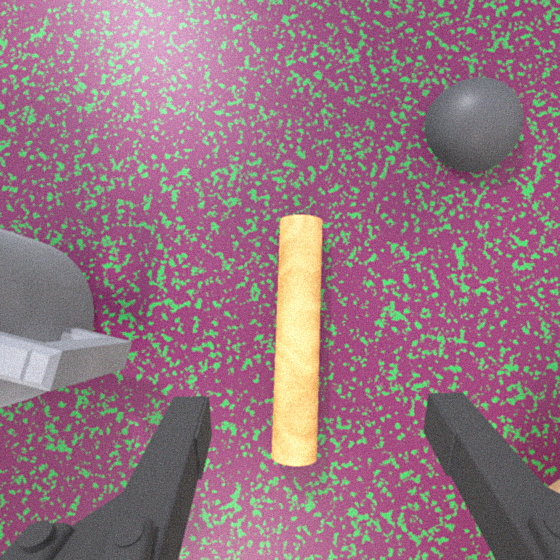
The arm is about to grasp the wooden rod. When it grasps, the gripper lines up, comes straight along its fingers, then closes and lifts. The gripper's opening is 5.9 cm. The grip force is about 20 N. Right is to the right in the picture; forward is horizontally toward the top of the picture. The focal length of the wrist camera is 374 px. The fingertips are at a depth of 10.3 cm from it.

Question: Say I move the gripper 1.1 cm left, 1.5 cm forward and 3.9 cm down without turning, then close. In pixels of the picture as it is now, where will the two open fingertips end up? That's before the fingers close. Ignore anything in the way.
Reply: [200, 350] and [354, 348]

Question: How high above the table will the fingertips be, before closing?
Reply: 3.8 cm

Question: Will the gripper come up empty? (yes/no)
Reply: yes

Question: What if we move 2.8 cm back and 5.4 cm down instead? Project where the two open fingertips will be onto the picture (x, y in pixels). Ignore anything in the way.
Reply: [233, 454] and [377, 452]

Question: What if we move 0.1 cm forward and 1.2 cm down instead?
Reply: [218, 401] and [410, 398]
